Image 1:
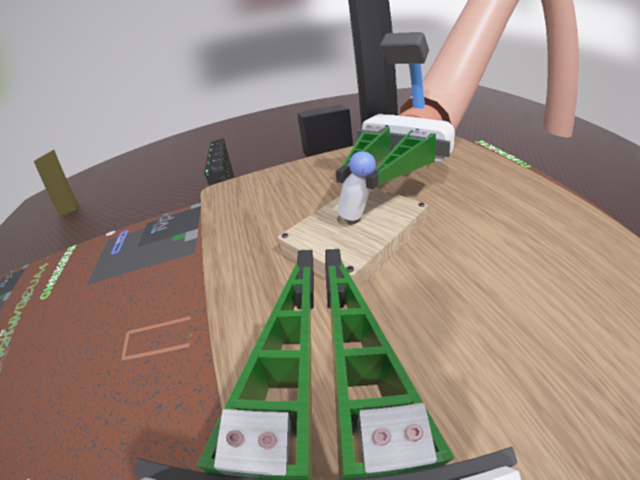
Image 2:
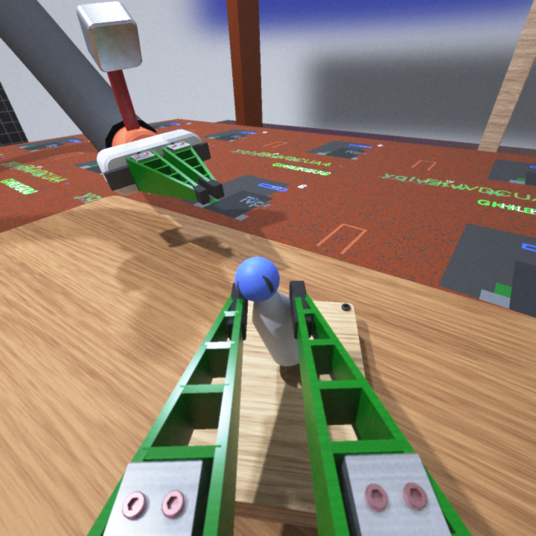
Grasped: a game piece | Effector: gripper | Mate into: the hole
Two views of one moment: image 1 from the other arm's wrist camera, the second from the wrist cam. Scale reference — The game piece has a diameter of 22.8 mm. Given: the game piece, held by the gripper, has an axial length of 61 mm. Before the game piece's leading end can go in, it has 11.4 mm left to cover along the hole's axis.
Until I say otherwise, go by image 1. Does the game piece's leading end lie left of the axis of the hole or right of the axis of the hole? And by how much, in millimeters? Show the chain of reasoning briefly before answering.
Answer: Leading end at [349, 211], hole at [349, 218]
Gap along the axis ≈ 11.4 mm
Pushed straight in, it lands at [350, 222]
Its miss has a component of 1.2 px right
Scale that way ≈ 1.09 px/mm
Offset = 1.2 / 1.09 = 1.1 mm
Final answer: Right, 1.1 mm
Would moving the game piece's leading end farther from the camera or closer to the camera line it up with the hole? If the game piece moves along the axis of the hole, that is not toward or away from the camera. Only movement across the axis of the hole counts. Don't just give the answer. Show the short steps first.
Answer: Image 1: leading end at [349, 211], hole at [349, 218]
Image 2: leading end at [290, 348], hole at [300, 369]
Let g be the gap along the axis, d the offset away from image 1's camera, and s the offset to the right in image 1
s ≈ 1.1 mm
In image 1 it looks 5.7 mm out along the axis: 0.84 g + 0.54 d = 5.7
In image 2 it looks 10.3 mm out along the axis: 0.59 g - 0.59 d - 0.55 s = 10.3
Solving: g = 11.4 mm, d = -7.1 mm
Final answer: Farther
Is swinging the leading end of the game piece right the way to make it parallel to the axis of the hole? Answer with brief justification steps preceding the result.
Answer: Leading end at [349, 211]
50 mm back along its center line: [362, 165]
If it were straight, that would be at [344, 159]
The difference has a component of 16.5 px right
At about 1.26 px/mm, that's 16.5 / 1.26 = 13.1 mm
Its tail end leans asin(13.1 / 50) = 15° that way, so its leading end points left
Final answer: Yes
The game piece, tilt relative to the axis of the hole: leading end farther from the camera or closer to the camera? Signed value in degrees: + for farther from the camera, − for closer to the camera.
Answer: 11
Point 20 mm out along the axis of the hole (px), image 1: [347, 199]
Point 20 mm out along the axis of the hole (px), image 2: [301, 345]
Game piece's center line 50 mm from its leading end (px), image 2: [257, 280]
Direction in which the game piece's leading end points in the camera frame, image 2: [0.34, 0.77, 0.54]
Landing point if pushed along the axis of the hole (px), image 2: [290, 362]
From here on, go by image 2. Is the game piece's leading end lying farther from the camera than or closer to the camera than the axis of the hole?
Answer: Farther
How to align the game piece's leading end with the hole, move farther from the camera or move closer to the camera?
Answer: Closer
